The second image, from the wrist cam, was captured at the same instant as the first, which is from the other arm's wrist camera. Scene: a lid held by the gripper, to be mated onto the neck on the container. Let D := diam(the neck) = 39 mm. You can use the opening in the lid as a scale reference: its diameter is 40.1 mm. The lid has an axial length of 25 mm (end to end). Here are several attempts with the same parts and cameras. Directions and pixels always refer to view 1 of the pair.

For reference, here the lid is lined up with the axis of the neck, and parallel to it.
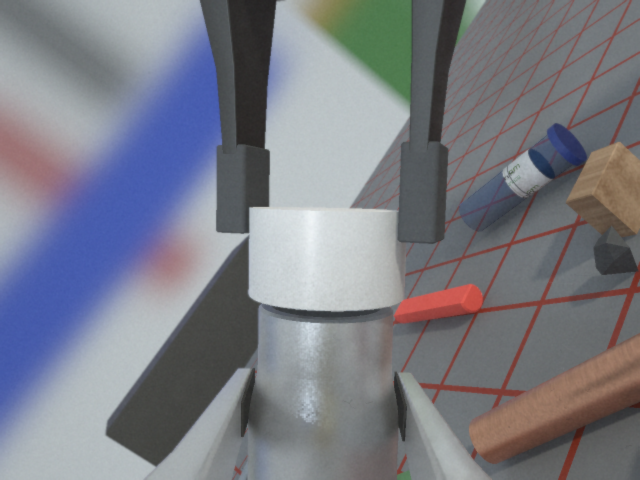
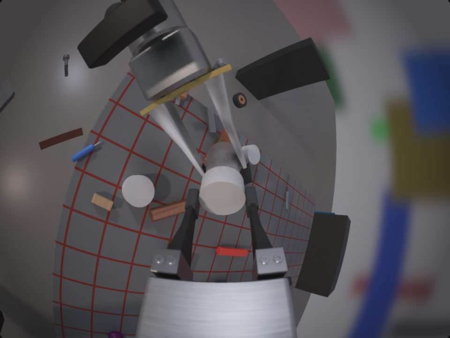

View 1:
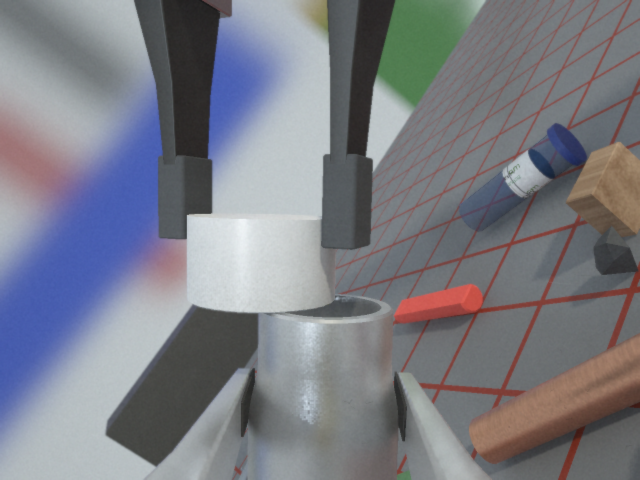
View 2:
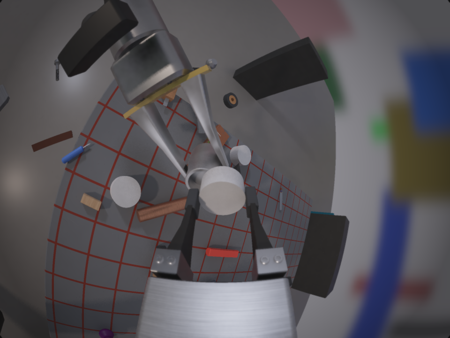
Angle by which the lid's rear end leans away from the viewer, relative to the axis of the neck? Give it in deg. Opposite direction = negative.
0
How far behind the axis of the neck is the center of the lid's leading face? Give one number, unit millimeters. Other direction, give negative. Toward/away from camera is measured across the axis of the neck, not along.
9.7
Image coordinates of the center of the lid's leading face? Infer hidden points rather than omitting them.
(262, 297)

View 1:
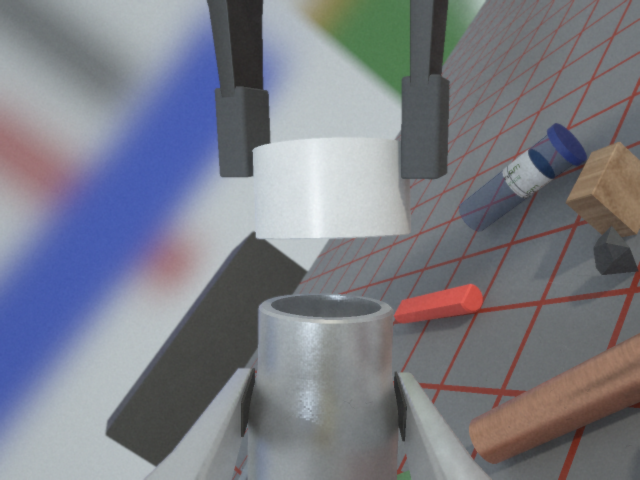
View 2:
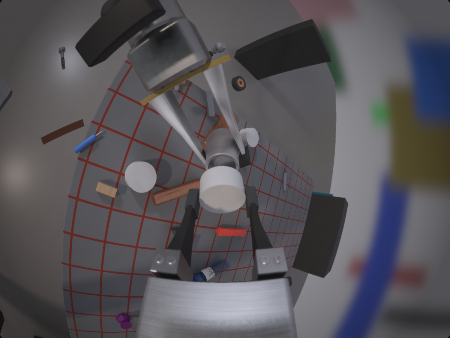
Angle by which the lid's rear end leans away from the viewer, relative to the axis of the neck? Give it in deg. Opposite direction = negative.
2
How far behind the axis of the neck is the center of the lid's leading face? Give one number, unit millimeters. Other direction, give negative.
2.1
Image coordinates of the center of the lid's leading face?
(333, 235)

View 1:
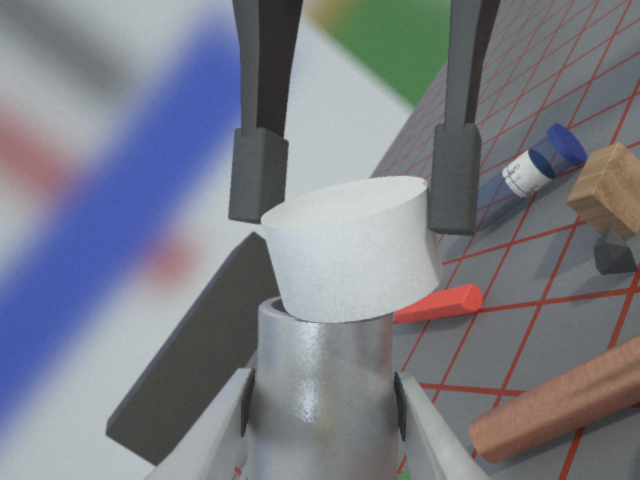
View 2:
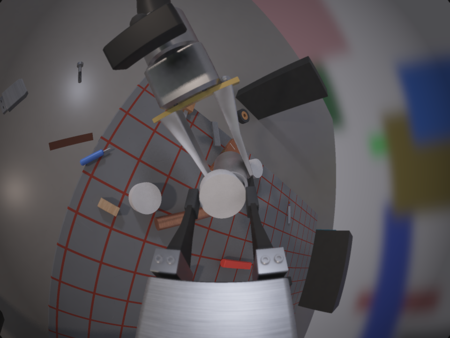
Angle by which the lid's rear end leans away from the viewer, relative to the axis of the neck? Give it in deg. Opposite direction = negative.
-13
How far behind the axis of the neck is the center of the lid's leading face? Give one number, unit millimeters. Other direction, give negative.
-5.9
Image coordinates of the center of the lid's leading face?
(361, 285)

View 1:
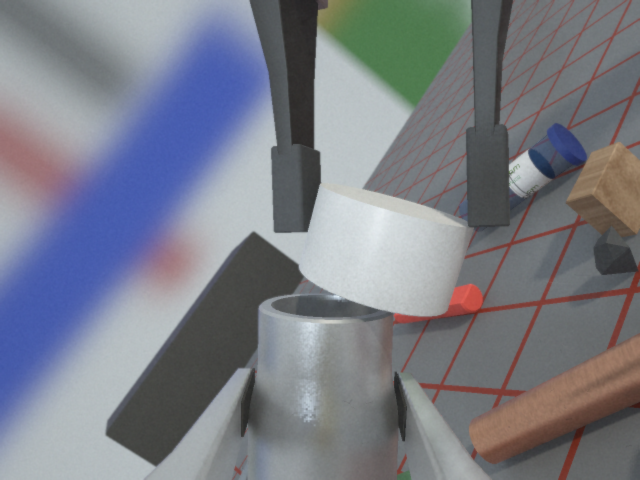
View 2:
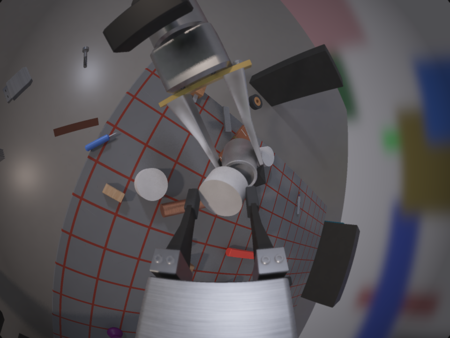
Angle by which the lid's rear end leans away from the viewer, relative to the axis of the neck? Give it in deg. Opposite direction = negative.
-6
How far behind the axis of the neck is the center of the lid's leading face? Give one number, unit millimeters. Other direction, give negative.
2.5
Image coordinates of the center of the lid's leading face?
(372, 285)
